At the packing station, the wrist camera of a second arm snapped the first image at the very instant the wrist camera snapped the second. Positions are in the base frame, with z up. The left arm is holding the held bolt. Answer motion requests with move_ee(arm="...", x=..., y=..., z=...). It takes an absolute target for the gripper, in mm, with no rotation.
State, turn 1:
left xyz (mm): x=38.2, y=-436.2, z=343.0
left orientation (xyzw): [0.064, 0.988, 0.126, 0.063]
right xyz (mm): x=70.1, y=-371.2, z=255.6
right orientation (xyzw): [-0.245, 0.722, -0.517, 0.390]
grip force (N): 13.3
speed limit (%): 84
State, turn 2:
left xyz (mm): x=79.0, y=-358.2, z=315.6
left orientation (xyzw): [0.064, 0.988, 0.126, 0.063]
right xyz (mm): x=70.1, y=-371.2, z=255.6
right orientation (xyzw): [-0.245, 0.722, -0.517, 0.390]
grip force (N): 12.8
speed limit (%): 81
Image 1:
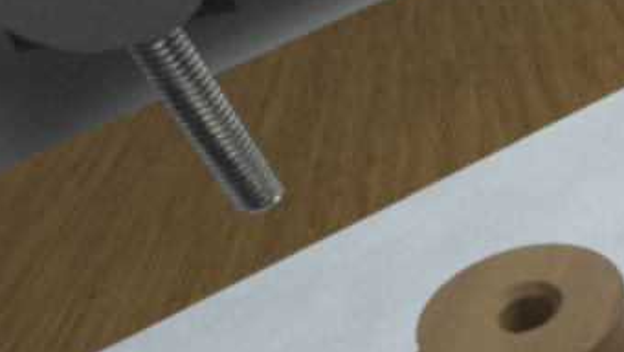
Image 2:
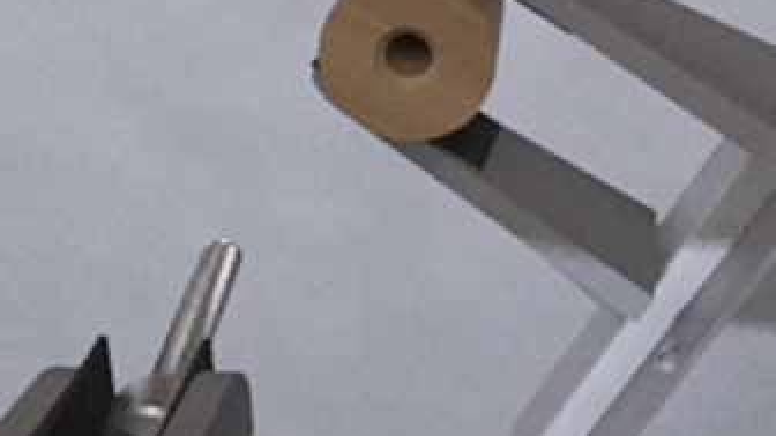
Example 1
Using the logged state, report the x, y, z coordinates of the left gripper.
x=79.0, y=-358.2, z=315.6
